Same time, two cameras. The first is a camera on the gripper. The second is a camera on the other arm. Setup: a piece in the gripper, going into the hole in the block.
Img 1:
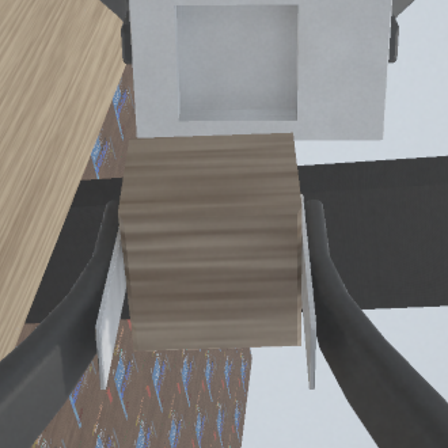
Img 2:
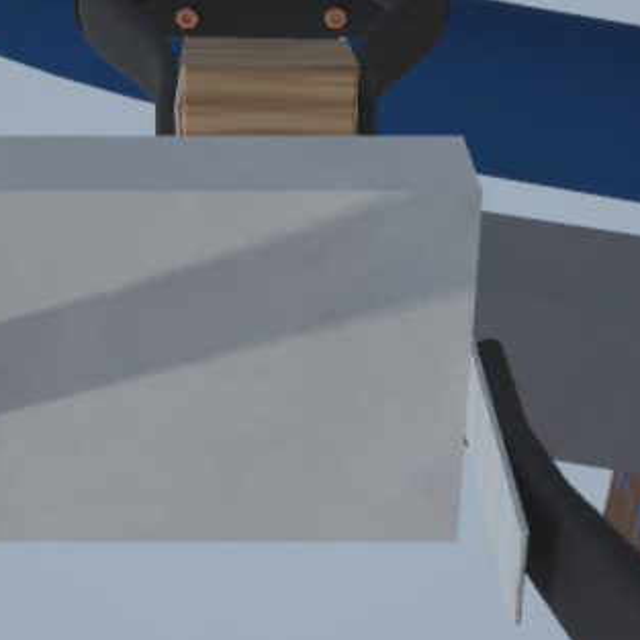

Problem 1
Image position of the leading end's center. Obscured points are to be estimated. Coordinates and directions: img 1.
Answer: [214, 201]

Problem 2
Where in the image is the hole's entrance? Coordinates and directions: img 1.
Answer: [237, 64]

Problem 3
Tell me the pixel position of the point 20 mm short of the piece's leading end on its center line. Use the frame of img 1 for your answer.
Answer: [214, 274]

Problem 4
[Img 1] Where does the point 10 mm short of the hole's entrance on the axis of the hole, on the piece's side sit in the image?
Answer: [236, 80]

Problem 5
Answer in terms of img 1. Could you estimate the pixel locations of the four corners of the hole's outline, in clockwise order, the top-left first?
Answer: [173, 5], [299, 4], [297, 120], [178, 121]

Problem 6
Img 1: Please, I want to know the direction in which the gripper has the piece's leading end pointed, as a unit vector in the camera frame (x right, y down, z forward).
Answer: [-0.01, -0.55, 0.84]

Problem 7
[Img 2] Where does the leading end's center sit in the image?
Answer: [268, 152]

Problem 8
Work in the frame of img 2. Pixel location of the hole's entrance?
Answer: [246, 325]

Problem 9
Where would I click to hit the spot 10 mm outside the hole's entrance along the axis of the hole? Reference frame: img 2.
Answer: [246, 287]

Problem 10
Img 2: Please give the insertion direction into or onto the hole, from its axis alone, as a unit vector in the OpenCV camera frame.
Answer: [0.00, 0.45, -0.89]

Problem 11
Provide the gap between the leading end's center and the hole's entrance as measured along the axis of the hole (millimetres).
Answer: 61 mm

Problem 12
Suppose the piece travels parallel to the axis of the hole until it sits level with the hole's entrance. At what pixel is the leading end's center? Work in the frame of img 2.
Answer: [273, 341]

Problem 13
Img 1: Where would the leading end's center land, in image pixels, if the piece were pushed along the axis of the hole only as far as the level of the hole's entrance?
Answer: [223, 73]

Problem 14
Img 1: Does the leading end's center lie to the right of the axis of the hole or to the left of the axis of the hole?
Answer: left

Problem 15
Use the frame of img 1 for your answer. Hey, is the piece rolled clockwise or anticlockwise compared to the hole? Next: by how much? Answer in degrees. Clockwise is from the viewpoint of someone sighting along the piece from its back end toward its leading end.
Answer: anticlockwise, 1 deg

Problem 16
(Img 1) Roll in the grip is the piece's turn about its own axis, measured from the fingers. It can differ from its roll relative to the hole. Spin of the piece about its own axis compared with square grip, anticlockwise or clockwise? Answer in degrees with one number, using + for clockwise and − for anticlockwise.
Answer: -1

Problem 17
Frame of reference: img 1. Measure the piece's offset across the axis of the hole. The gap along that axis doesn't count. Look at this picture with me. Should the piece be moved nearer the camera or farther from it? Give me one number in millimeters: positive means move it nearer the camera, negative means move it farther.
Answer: +2 mm

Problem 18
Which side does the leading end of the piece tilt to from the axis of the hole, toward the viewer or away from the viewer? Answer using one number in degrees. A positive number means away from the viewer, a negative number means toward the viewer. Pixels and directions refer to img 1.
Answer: -6

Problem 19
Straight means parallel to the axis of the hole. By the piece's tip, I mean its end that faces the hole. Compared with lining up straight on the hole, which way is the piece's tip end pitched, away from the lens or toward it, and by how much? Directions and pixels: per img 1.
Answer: Toward the lens, 6°

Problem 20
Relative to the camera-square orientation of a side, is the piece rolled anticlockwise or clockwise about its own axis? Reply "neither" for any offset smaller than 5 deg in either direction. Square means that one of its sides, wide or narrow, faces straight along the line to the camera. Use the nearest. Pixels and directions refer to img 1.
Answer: neither

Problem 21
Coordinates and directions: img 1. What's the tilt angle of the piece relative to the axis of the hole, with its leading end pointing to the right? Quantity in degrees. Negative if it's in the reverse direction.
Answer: -2

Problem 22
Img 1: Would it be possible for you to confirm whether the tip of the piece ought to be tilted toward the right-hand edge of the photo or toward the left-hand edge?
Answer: It ought to be tilted toward the right-hand edge.

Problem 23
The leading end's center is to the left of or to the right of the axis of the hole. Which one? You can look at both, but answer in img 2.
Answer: right

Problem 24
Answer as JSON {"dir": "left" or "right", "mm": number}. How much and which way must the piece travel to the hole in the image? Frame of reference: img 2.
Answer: {"dir": "left", "mm": 3}
